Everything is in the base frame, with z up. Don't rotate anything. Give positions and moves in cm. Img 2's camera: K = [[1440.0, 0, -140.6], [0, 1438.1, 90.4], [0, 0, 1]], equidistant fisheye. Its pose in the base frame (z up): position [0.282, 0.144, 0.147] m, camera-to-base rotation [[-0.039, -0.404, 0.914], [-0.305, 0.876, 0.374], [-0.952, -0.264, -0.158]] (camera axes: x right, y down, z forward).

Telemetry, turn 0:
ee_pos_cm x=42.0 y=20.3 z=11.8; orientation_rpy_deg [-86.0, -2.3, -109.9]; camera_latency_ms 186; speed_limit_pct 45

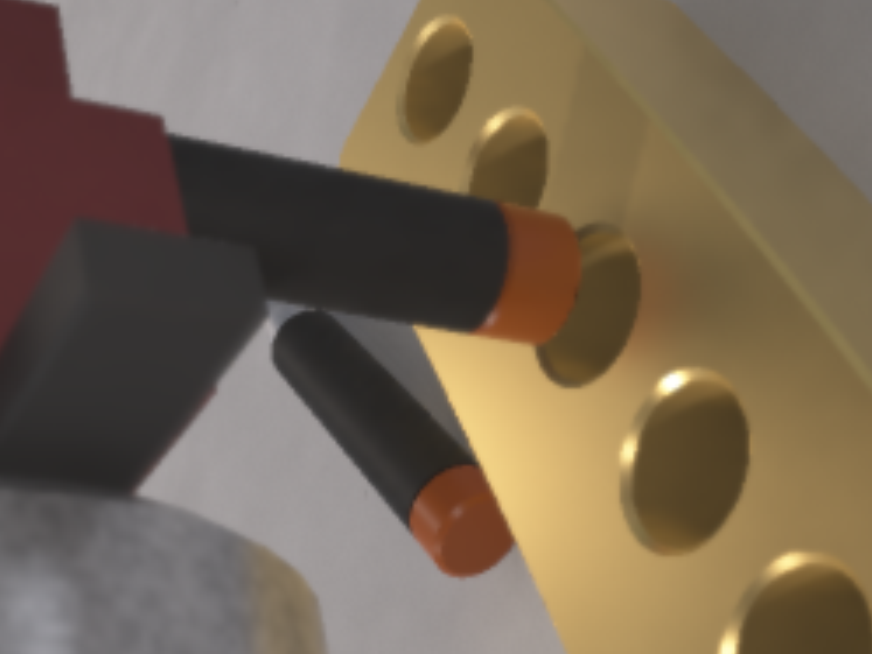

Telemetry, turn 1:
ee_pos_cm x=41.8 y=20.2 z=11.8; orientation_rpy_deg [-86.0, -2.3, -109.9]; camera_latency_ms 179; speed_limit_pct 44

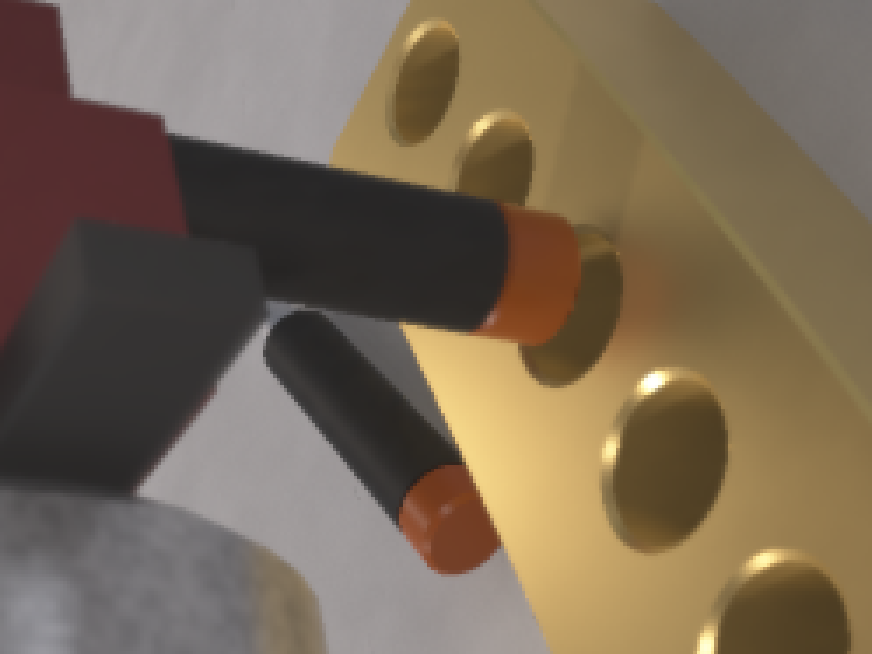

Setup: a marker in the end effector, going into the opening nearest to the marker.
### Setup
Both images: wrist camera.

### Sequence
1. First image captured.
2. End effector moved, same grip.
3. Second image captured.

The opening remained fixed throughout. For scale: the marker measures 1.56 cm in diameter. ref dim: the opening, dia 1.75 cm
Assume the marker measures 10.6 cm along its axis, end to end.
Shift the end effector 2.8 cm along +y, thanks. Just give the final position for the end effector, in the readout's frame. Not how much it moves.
x=41.8 y=23.0 z=11.8
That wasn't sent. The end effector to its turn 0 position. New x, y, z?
x=42.0 y=20.3 z=11.8
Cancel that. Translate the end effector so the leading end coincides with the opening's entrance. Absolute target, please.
x=41.5 y=20.3 z=11.6
